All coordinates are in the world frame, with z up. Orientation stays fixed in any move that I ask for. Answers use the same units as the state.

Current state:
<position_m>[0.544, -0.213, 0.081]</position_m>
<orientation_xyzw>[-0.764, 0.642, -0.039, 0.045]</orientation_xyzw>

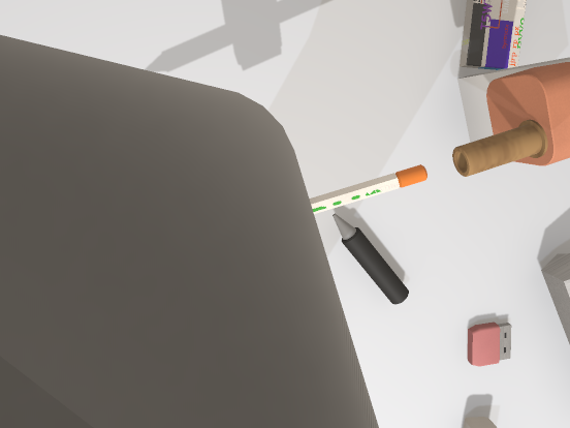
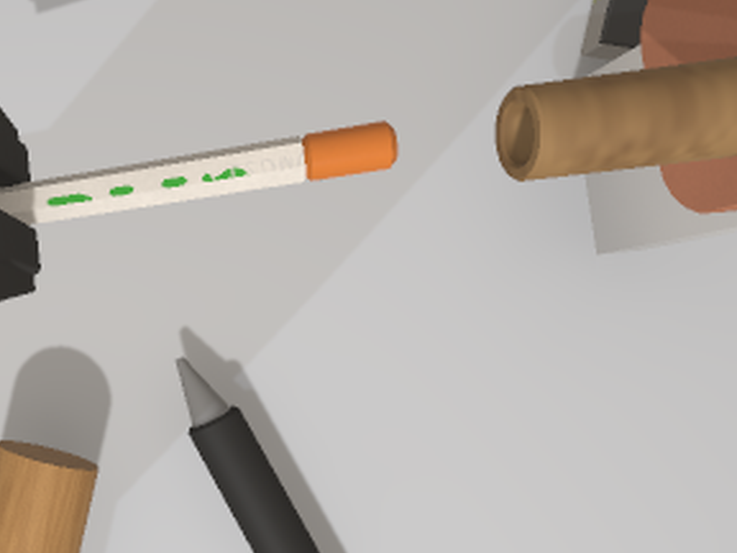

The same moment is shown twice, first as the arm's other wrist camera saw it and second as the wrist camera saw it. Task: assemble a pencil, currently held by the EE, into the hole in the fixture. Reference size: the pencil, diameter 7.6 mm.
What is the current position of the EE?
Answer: [0.544, -0.213, 0.081]
